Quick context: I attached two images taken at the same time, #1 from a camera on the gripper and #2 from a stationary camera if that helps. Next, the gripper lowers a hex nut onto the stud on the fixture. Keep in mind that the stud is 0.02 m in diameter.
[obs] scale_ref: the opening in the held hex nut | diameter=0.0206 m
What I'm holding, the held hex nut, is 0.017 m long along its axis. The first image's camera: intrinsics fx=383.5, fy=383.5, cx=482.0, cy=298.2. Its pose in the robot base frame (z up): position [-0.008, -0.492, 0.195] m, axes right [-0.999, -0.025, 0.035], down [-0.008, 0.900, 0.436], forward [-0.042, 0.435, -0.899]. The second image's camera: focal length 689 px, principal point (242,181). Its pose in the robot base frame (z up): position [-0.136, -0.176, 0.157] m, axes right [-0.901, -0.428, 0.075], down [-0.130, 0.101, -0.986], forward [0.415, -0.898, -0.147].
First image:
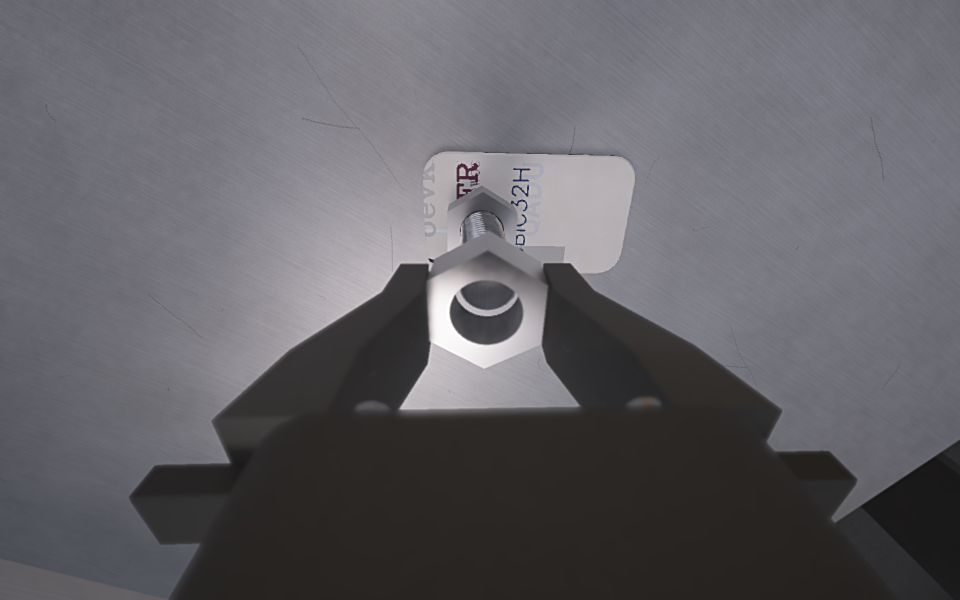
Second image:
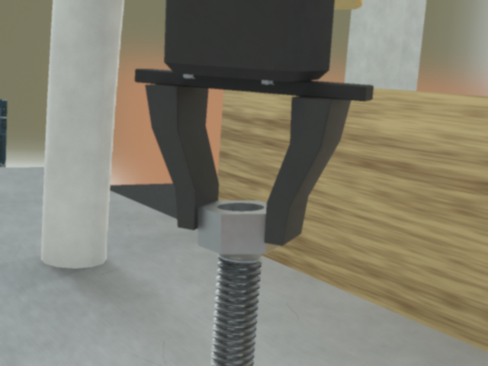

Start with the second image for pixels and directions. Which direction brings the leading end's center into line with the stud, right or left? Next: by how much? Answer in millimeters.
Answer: 0 mm
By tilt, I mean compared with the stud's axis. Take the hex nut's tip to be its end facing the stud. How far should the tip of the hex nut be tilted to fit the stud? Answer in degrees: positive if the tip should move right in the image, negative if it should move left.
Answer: -4°
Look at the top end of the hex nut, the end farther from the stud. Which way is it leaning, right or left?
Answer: Left
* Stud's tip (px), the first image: (488,284)
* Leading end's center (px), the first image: (486,287)
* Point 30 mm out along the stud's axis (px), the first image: (494,332)
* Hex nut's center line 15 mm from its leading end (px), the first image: (486,310)
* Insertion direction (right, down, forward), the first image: [-0.03, -0.44, 0.90]
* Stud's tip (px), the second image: (240,254)
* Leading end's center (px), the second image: (240,245)
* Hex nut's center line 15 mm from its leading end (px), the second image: (240,211)
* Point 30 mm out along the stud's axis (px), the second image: (245,186)
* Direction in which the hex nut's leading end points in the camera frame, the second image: [-0.01, 0.99, 0.14]
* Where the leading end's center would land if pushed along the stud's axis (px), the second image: (239,253)
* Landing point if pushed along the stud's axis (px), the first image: (486,282)
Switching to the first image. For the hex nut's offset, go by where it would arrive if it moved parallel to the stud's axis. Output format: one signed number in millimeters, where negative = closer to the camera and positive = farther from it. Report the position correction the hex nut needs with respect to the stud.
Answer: 1
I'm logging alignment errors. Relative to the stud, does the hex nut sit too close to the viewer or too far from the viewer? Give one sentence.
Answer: It sits too close to the viewer.
